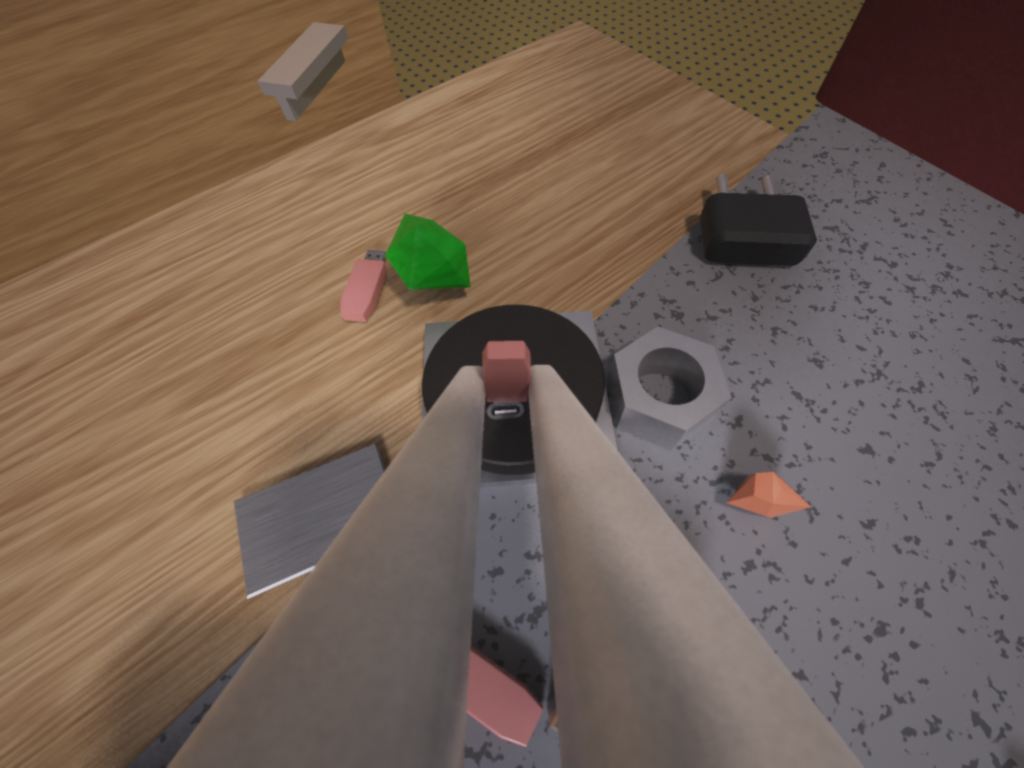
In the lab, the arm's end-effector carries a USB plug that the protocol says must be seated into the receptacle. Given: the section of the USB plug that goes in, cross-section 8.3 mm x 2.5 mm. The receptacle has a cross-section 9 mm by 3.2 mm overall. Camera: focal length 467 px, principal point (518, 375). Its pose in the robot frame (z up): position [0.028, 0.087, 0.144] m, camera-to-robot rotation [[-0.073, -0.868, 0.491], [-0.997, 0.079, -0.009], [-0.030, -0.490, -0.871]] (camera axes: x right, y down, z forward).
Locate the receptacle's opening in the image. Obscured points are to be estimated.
(505, 410)
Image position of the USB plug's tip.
(507, 401)
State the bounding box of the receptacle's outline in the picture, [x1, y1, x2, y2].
[490, 404, 520, 415]
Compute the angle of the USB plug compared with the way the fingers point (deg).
49.3°
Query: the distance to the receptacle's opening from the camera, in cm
14.3 cm
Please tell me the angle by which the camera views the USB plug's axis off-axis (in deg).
21.2°
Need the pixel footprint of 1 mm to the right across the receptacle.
3.3
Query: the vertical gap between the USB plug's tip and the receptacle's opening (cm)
0.37 cm
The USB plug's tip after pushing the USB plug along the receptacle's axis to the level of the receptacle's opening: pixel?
(507, 406)
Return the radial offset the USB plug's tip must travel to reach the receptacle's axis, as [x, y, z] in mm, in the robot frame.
[-1.2, 0.8, 0.0]
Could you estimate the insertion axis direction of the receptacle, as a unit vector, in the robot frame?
[0.00, 0.00, -1.00]
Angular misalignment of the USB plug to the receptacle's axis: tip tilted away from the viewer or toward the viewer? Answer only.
Away
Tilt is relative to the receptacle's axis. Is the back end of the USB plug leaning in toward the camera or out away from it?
toward
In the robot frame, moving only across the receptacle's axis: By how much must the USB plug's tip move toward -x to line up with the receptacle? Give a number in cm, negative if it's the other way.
0.12
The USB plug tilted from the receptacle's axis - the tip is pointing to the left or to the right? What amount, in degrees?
Left, 2.1°
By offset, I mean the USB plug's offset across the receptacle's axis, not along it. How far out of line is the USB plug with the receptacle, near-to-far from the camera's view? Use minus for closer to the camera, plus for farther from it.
+1.2 mm
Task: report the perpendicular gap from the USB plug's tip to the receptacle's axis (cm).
0.15 cm
